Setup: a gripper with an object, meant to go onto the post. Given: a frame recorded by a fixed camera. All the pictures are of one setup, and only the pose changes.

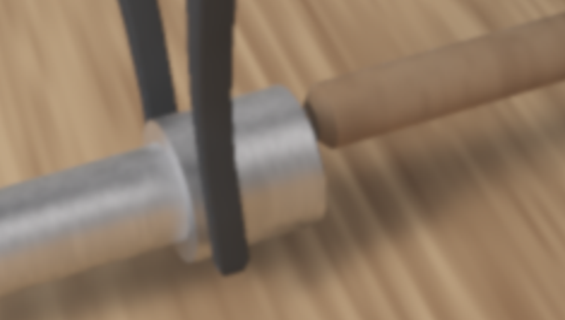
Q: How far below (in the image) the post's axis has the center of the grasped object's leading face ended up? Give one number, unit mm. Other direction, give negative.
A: 4.2
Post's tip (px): (311, 120)
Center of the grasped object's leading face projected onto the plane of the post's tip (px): (319, 147)

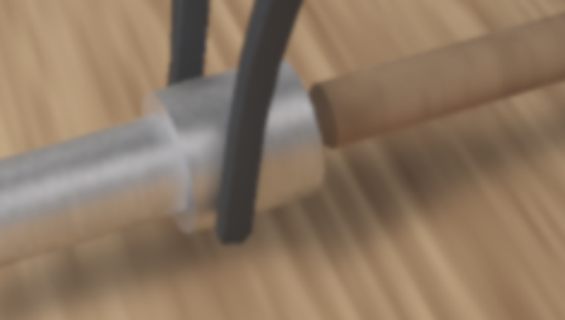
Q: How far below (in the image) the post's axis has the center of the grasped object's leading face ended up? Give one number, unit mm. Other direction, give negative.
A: 0.1
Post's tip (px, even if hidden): (311, 120)
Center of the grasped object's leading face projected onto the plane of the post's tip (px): (311, 120)

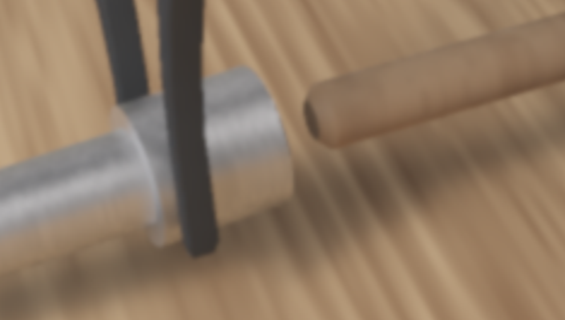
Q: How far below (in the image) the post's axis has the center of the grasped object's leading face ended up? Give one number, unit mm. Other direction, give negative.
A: 0.1
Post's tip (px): (311, 120)
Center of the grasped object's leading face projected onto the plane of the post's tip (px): (311, 120)

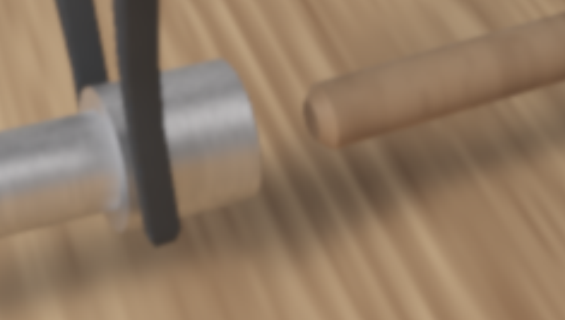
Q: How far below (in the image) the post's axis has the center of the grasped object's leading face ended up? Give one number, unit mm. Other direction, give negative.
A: -1.8
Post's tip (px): (311, 120)
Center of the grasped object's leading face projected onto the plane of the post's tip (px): (307, 108)

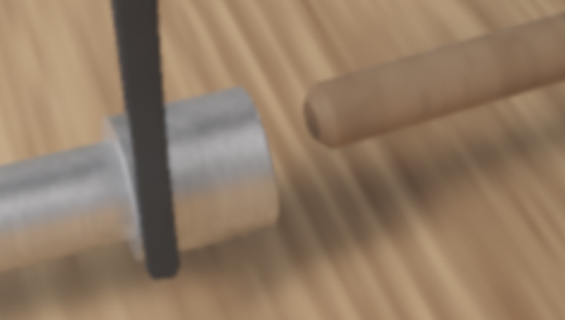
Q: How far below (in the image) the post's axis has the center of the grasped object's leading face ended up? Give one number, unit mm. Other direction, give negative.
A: 2.9
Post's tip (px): (311, 120)
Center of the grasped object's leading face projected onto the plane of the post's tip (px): (321, 137)

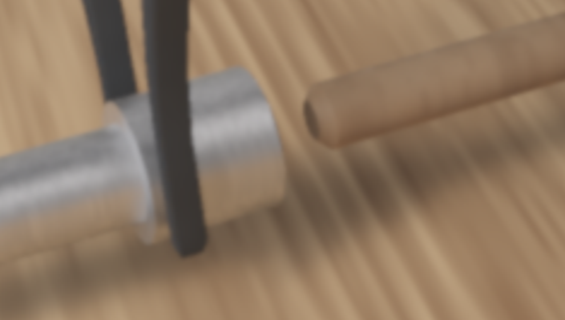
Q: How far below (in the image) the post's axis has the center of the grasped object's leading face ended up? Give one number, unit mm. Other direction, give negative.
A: 0.0
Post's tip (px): (311, 120)
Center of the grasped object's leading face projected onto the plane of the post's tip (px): (311, 120)
